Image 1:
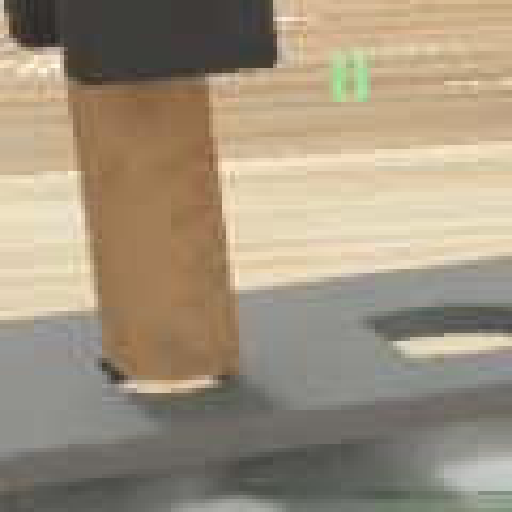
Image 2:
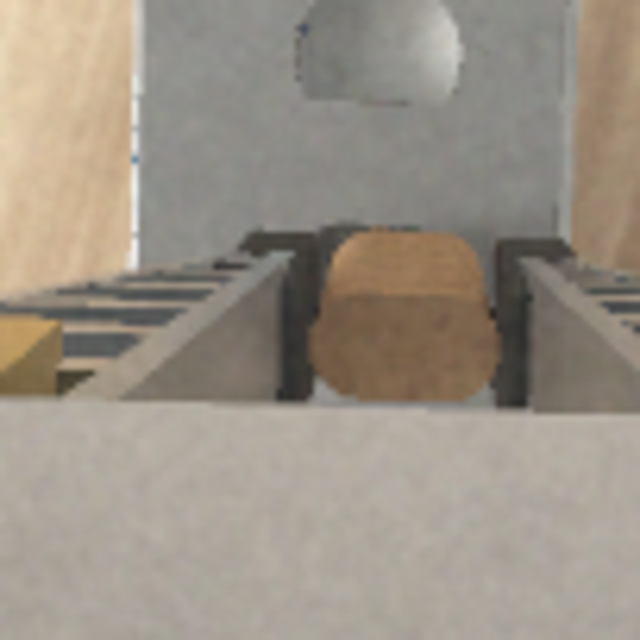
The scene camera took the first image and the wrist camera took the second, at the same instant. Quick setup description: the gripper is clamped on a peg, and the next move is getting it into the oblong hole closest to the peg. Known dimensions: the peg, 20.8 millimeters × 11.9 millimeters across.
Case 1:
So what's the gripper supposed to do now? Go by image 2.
Shift the peg 4.9 mm left. Then slide it straight in.
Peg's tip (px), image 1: [171, 358]
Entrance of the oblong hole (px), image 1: [166, 367]
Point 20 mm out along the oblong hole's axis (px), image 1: [140, 170]
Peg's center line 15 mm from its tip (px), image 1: [152, 208]
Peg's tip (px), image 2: [406, 273]
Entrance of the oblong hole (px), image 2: [371, 267]
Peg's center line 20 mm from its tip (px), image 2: [405, 301]
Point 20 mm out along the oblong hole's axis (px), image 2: [367, 294]
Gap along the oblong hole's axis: 2.0 mm
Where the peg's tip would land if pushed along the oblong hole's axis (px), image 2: [406, 271]
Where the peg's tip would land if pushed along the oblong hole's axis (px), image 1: [173, 377]
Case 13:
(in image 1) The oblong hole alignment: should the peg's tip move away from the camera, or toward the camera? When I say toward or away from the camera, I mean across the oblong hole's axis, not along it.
Away
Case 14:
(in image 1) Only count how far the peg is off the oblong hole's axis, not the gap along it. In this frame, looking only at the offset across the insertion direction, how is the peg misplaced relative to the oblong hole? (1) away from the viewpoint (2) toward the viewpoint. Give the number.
2
